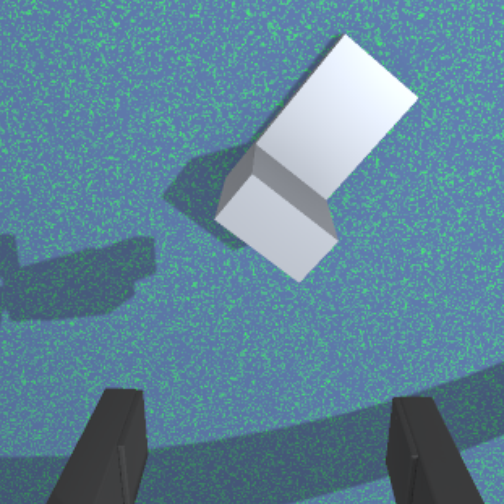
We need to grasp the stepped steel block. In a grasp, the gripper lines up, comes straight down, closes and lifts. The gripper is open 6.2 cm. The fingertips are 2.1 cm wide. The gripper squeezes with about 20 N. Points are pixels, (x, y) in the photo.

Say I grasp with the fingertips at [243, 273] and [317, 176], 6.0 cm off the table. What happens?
It's held firmly, and lifts cleanly.
